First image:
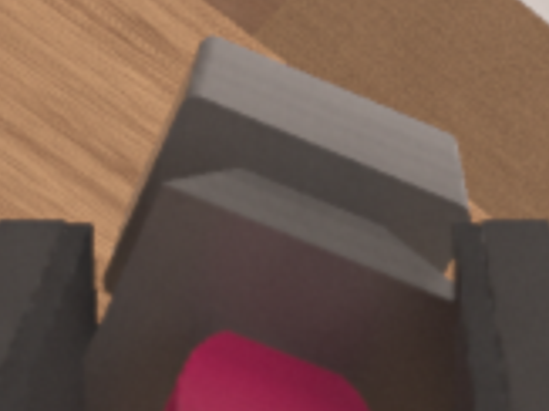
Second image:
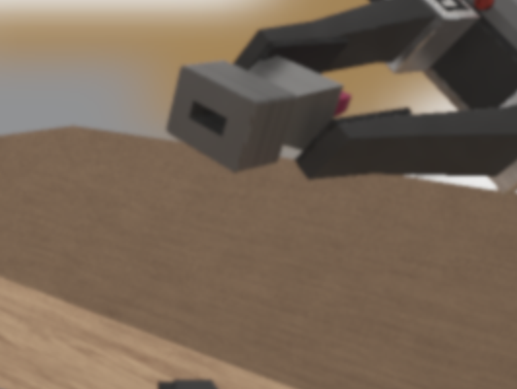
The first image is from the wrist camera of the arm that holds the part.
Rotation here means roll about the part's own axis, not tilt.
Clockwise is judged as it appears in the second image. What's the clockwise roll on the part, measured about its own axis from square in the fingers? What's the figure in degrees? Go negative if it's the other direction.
-24.4
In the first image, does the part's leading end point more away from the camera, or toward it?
Away
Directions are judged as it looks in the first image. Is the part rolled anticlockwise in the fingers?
No
